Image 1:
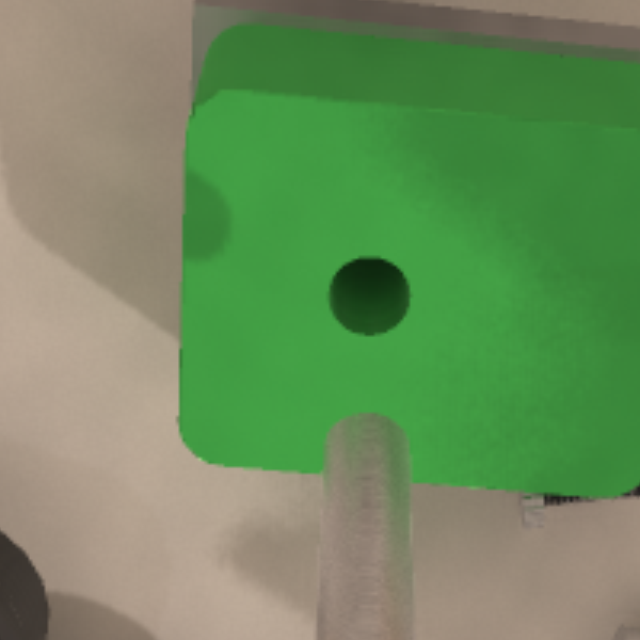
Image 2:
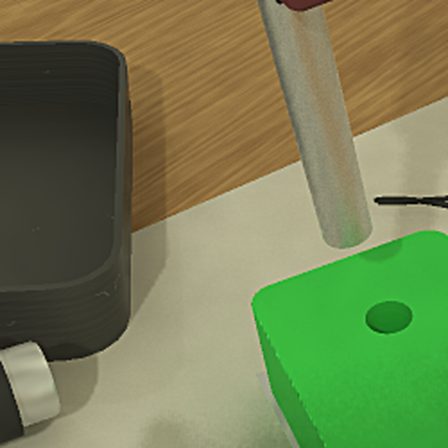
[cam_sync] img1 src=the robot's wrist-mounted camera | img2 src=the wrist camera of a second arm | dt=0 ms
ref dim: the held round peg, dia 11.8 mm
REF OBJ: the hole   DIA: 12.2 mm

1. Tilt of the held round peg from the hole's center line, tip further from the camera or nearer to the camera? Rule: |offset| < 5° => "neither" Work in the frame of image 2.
neither

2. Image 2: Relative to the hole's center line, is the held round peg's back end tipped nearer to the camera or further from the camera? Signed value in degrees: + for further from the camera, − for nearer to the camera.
-2

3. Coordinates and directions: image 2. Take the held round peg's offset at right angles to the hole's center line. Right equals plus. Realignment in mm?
7.7 mm

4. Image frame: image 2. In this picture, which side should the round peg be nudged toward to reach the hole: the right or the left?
It should be nudged toward the right.

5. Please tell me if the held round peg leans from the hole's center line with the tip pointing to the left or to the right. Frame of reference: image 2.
right

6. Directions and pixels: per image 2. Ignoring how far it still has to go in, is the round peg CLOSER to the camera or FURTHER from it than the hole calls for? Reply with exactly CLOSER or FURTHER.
CLOSER

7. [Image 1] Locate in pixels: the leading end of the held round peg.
(366, 450)

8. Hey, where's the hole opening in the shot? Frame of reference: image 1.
(369, 296)

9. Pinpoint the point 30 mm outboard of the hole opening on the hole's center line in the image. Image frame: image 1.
(370, 389)

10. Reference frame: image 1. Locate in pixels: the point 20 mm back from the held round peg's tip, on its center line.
(366, 539)

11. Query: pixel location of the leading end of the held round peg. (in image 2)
(347, 231)

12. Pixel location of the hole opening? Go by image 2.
(388, 317)

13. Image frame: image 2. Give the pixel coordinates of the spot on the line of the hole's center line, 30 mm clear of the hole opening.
(379, 224)

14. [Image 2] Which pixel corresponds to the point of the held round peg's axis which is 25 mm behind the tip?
(325, 142)

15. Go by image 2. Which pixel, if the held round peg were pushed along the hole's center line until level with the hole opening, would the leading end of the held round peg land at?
(359, 328)

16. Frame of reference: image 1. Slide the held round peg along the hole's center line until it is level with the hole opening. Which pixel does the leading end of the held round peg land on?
(366, 348)
